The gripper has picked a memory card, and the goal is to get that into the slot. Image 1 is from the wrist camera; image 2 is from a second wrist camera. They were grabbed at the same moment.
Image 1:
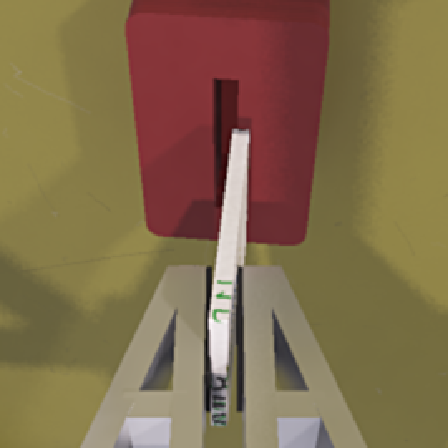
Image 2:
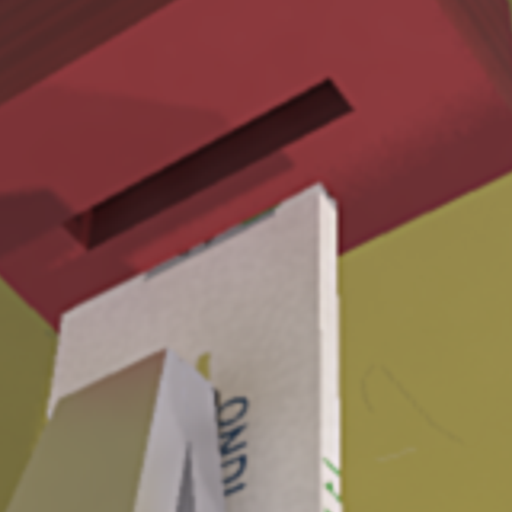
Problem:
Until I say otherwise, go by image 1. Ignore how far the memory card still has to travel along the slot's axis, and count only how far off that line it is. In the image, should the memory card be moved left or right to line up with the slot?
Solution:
Left
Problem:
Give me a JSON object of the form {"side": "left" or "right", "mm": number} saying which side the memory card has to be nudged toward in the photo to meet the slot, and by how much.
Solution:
{"side": "left", "mm": 3}
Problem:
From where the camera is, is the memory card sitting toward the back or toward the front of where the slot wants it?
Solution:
back
